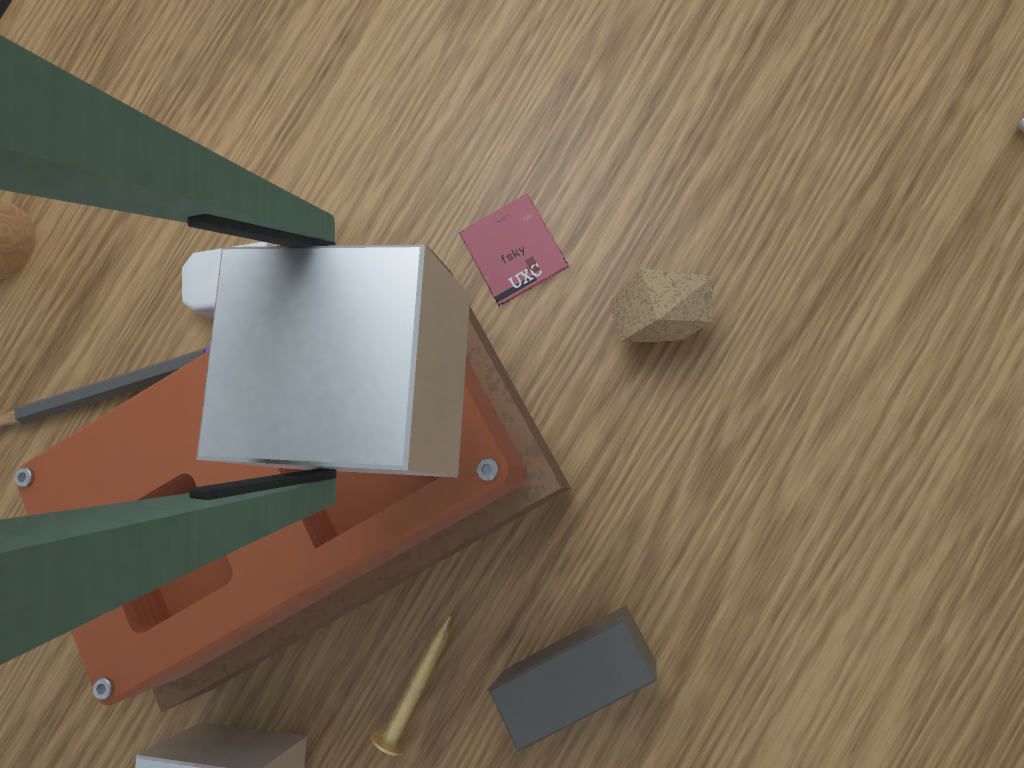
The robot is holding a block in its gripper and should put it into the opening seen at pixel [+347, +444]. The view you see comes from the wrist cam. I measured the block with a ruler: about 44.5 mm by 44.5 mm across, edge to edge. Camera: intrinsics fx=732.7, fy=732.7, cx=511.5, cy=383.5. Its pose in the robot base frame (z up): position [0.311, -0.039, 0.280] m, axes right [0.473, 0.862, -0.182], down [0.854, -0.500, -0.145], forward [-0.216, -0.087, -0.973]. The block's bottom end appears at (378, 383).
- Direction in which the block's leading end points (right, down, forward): [0.19, 0.16, 0.97]
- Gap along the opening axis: 37 mm
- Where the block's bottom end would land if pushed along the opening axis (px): (423, 401)
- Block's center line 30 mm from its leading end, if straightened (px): (326, 362)
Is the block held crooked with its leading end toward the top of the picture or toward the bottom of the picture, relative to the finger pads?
Down
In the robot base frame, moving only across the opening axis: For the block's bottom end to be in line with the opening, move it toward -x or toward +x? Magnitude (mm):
0 mm
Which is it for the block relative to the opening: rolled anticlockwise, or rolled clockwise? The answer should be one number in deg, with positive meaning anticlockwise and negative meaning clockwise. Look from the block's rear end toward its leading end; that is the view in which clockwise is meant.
-32
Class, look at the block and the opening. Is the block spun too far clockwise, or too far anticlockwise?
clockwise
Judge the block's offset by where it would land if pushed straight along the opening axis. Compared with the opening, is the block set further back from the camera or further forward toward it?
Further forward
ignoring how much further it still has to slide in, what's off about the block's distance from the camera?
it's too close
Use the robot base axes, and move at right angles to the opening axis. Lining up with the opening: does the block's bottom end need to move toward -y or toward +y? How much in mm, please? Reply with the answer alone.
-y, 27 mm
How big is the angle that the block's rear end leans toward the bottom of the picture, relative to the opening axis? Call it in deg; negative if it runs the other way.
-1
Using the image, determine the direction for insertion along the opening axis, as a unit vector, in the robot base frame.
[0.00, 0.00, -1.00]
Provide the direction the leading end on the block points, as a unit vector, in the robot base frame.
[0.02, 0.00, -1.00]
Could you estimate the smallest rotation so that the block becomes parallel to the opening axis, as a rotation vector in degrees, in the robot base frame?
[0, 1, 0]
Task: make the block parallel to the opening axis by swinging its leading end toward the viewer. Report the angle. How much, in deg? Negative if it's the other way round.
-1
